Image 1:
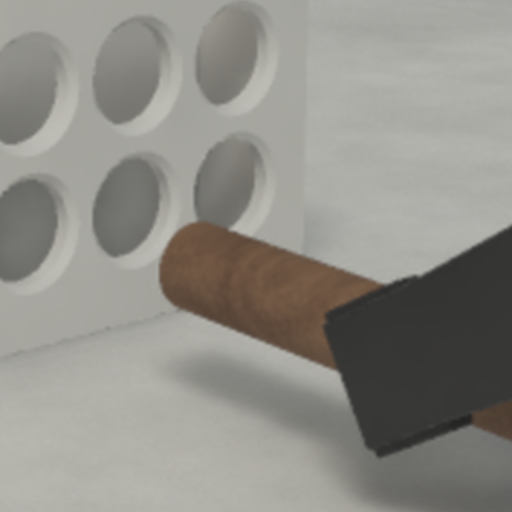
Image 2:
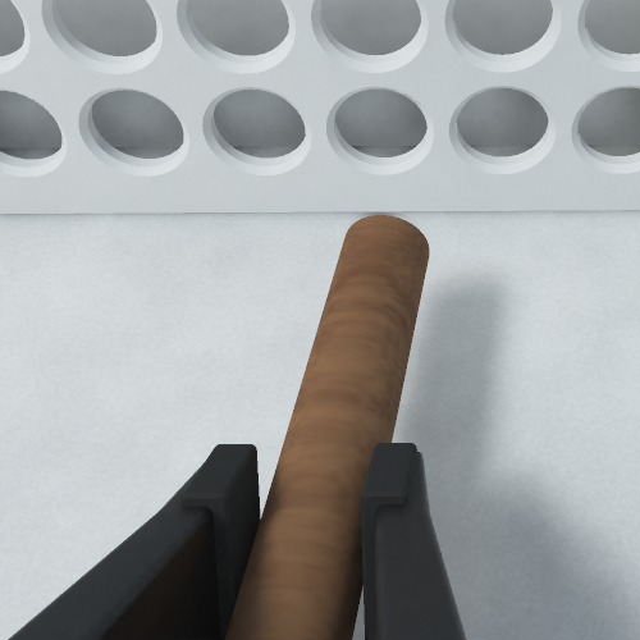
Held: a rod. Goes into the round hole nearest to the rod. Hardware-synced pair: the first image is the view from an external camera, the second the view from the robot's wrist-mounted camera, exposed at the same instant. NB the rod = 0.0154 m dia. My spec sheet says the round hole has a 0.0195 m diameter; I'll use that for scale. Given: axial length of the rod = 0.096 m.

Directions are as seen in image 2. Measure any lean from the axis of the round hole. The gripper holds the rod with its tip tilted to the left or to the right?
The tip is tilted to the right.

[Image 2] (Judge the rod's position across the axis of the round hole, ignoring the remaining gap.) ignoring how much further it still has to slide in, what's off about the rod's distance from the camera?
it's too close

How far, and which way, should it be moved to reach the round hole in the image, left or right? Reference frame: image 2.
4.1 mm left

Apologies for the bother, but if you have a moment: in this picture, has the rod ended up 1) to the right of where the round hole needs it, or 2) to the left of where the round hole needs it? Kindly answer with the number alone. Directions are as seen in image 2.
1

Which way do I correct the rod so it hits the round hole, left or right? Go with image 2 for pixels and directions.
left
